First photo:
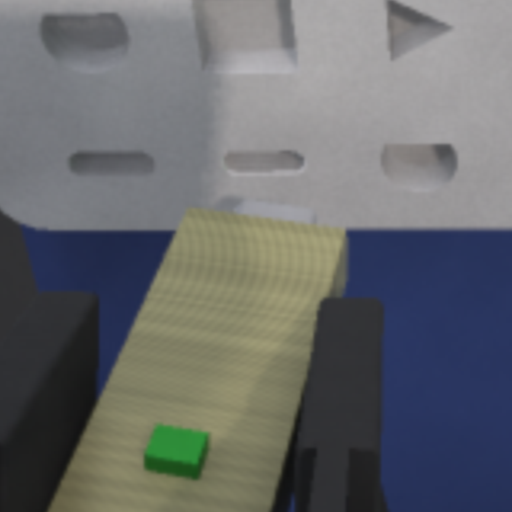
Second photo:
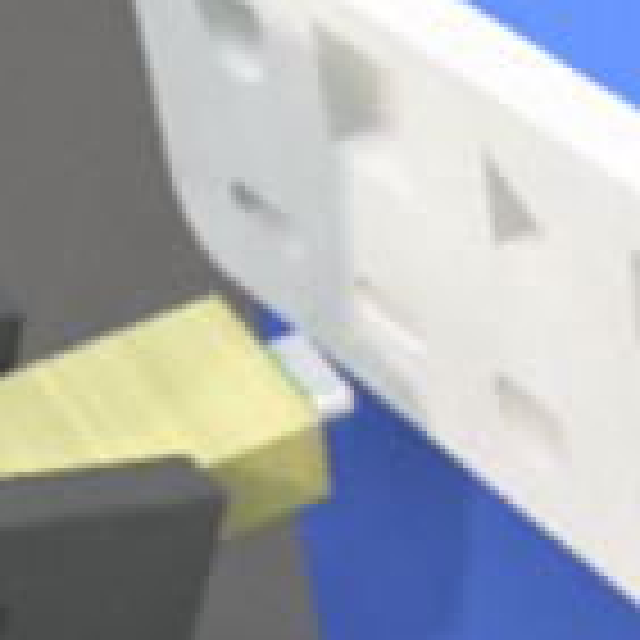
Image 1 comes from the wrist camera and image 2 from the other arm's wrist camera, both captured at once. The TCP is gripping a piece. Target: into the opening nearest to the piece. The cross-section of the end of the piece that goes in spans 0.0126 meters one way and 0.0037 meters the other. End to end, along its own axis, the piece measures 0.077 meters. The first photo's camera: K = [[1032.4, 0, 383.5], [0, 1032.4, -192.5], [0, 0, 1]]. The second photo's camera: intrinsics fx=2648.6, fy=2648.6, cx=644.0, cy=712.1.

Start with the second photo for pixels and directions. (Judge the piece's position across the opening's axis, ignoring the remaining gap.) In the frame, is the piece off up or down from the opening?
down
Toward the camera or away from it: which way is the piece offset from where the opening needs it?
Toward
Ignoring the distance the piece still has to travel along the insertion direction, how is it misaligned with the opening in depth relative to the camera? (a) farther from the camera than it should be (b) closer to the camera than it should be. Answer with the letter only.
b
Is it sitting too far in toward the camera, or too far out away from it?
Too far in toward the camera
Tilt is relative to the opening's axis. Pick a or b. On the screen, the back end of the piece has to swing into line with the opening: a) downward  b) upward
a
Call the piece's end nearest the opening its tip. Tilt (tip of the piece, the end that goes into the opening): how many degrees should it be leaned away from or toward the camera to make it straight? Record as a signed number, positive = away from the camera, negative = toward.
4.7°
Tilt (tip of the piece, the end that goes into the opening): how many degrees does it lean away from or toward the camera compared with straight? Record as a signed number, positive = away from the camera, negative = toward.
-4.7°
